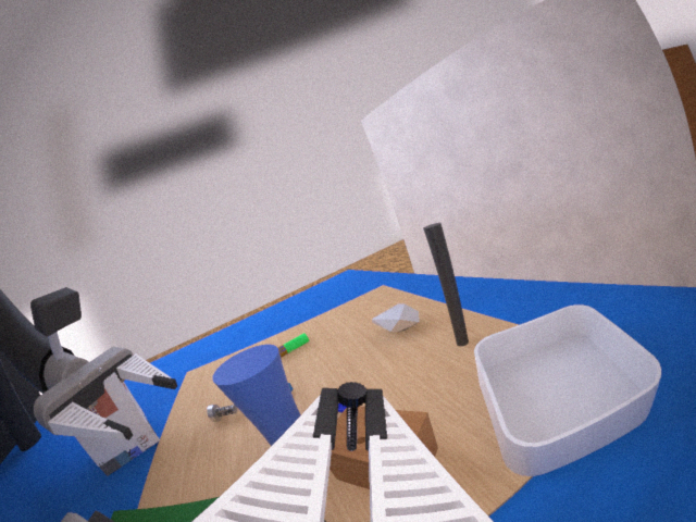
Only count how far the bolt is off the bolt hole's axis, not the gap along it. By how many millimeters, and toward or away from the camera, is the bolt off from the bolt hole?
16.5 mm toward the camera.

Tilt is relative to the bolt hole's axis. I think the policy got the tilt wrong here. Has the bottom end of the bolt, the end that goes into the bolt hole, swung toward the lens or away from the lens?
away

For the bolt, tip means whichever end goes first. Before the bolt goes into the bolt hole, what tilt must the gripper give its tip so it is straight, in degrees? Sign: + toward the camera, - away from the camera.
+8°

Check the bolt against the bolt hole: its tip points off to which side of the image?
Left

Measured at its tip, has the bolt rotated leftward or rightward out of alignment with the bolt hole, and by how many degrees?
Leftward, 18°
